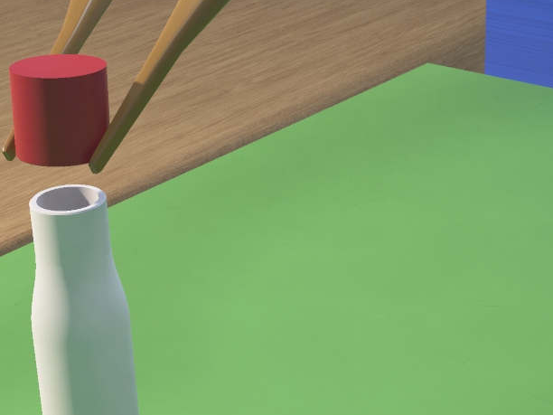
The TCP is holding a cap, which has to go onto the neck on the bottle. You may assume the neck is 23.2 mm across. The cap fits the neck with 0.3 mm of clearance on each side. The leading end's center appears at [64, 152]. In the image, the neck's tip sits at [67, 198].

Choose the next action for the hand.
Tilt the cap's top 2.1° left and 3.0° towards the camera, pivoting on its leading end. Shift the cap 0.9 mm towards the camera. Then push it straight on.
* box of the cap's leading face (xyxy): [16, 138, 111, 167]
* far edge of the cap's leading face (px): [62, 138]
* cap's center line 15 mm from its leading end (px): [60, 104]
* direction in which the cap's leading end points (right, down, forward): [0.00, 0.94, 0.35]
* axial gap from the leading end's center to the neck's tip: 14.7 mm
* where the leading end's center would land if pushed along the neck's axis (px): [68, 197]
